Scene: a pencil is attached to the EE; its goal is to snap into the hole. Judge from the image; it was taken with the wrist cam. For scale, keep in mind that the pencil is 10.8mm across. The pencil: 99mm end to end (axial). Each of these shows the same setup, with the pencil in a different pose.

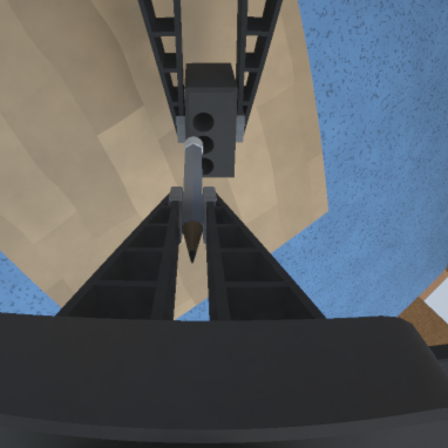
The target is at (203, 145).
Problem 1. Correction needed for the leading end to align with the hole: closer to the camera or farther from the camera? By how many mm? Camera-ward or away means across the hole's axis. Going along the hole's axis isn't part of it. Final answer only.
1 mm farther
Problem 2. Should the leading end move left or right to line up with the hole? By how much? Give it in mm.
6 mm right
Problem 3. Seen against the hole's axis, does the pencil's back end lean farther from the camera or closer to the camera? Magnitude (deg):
0°
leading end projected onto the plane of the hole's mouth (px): (193, 143)
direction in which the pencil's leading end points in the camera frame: [0.02, -0.64, 0.77]

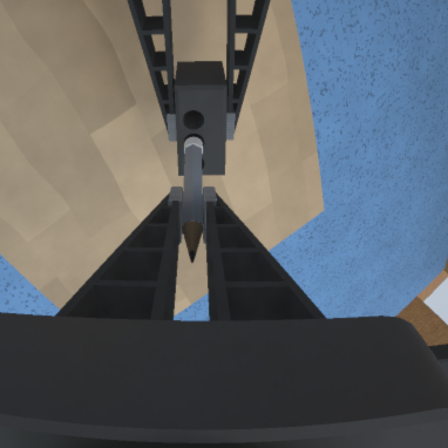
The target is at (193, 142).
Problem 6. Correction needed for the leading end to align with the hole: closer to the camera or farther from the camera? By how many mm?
0 mm
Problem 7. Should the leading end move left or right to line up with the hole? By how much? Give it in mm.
0 mm
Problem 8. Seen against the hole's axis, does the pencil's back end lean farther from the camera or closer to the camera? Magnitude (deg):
0°
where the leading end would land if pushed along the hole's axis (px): (193, 142)
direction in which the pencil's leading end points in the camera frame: [0.02, -0.64, 0.77]

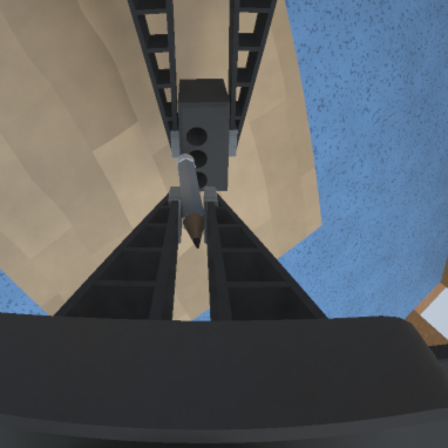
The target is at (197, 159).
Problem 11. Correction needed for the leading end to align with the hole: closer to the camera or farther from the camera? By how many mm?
1 mm closer
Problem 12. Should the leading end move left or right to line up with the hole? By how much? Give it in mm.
7 mm right
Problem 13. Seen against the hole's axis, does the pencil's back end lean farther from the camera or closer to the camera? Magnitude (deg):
8° closer
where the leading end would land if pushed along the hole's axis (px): (185, 160)
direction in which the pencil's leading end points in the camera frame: [-0.05, -0.48, 0.88]

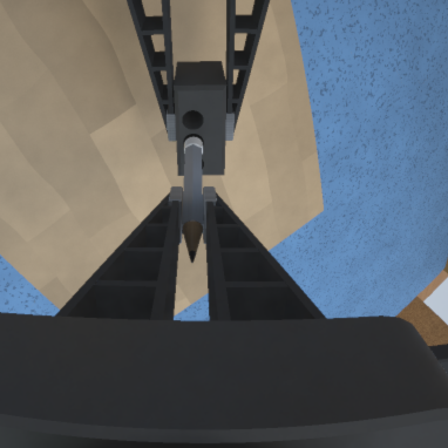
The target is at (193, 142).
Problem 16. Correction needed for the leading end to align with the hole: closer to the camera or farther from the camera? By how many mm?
0 mm
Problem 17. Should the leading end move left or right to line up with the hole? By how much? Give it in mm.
0 mm
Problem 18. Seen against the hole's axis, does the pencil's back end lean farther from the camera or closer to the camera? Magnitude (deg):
0°
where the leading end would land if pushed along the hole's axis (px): (193, 142)
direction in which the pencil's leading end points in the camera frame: [0.02, -0.64, 0.77]

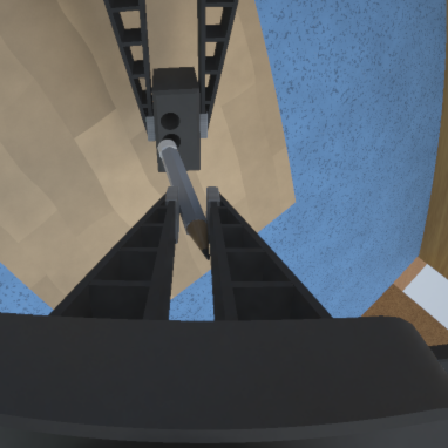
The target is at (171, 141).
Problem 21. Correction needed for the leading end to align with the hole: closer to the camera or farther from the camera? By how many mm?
10 mm farther
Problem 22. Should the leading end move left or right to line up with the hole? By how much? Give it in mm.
3 mm right
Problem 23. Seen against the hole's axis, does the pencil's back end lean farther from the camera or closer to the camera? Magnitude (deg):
1° closer
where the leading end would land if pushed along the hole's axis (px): (165, 127)
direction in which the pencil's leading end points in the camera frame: [-0.21, -0.61, 0.77]

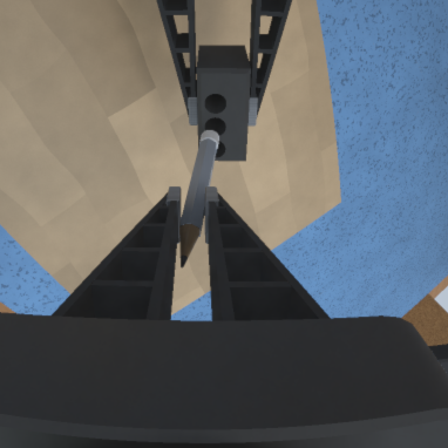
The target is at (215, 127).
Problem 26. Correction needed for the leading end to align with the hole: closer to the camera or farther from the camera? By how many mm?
5 mm closer
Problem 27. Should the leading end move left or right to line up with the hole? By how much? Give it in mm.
3 mm right
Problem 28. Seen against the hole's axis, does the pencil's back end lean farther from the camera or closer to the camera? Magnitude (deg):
4° farther
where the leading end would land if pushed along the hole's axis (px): (210, 135)
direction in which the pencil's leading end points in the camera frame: [0.16, -0.70, 0.70]

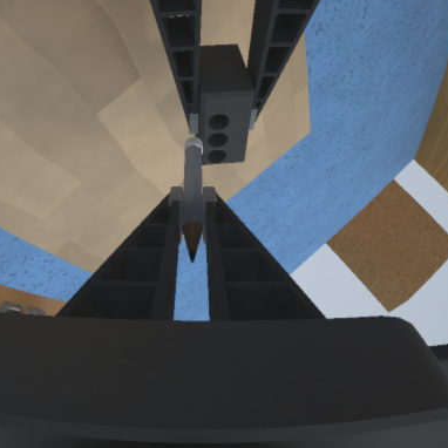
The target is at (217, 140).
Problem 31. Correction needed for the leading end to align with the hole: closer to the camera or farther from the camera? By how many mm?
3 mm farther
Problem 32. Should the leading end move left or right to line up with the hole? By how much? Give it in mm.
15 mm right
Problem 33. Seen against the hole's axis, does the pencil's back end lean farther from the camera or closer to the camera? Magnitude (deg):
19° closer
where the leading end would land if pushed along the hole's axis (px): (192, 141)
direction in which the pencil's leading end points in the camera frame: [0.02, -0.64, 0.77]

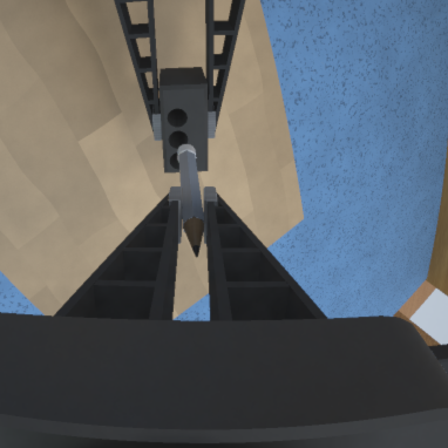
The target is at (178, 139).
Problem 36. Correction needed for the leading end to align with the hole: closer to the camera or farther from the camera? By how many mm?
0 mm
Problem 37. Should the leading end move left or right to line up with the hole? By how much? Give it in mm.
4 mm left
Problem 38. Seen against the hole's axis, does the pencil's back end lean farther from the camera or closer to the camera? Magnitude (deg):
0°
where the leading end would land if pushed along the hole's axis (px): (185, 139)
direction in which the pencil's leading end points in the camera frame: [-0.04, -0.57, 0.82]
